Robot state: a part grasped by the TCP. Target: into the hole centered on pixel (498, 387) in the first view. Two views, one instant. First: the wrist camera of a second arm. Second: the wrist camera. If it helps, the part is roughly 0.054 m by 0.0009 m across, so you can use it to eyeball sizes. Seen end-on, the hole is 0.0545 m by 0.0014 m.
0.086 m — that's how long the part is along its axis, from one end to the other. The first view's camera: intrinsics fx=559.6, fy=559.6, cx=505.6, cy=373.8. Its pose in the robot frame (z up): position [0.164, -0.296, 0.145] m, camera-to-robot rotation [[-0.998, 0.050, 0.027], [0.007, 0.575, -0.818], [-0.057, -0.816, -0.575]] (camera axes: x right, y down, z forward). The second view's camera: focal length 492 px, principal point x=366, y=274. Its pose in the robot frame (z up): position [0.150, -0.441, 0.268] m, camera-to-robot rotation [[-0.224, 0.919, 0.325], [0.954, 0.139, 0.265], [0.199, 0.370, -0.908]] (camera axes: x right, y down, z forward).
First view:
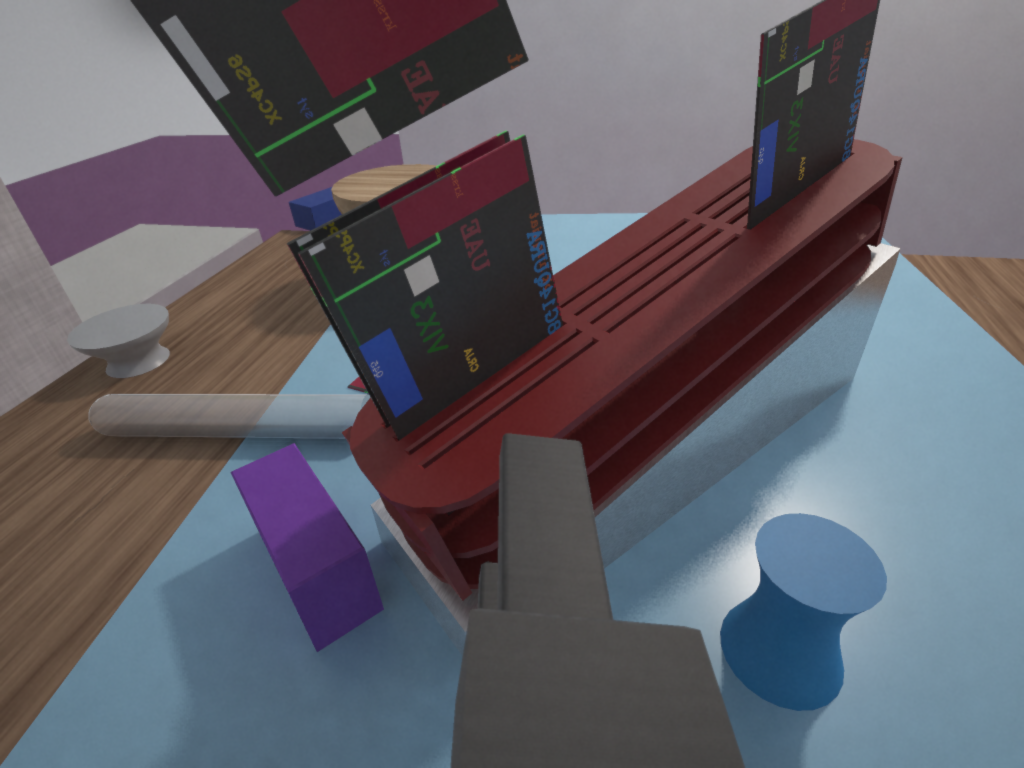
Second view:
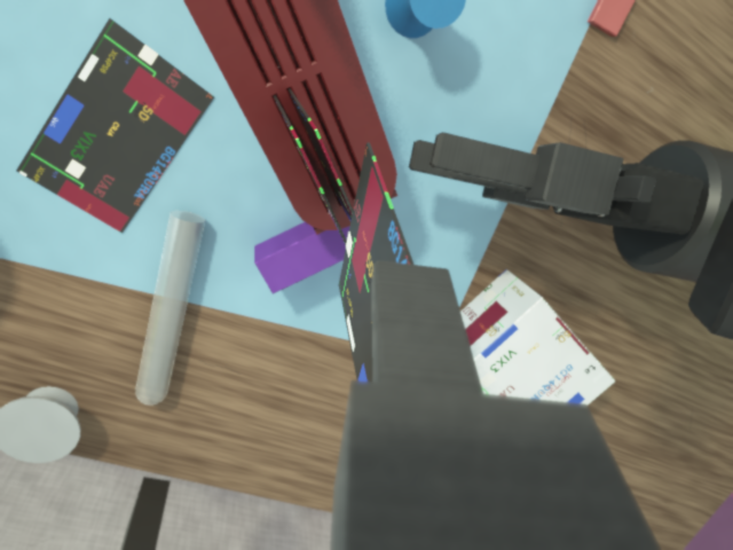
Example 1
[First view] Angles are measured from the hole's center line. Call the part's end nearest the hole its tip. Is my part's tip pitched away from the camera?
No.
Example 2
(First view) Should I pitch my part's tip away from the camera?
Yes.
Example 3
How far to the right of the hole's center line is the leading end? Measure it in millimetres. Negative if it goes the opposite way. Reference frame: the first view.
-3
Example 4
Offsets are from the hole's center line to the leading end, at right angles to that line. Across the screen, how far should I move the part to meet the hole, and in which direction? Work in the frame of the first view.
3 mm to the right
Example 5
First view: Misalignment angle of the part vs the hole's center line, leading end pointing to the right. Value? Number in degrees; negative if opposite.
+11
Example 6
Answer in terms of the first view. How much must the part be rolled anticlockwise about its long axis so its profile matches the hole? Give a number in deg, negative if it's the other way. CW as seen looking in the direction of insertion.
+29
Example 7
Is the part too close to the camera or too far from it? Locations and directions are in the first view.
Too far
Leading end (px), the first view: x=397, y=131
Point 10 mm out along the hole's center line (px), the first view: x=489, y=357
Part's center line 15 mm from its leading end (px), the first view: x=351, y=47
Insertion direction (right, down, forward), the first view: [0.22, 0.72, 0.66]
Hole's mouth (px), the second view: x=331, y=145
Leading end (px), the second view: x=352, y=221
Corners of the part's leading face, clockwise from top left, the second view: x=365, y=146, x=368, y=146, x=341, y=281, x=338, y=281
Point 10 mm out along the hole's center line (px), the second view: x=337, y=153
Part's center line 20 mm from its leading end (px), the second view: x=363, y=265
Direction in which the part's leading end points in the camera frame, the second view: [-0.18, -0.68, 0.71]
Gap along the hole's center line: 63 mm
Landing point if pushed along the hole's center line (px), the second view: x=313, y=153
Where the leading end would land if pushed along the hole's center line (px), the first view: x=480, y=373
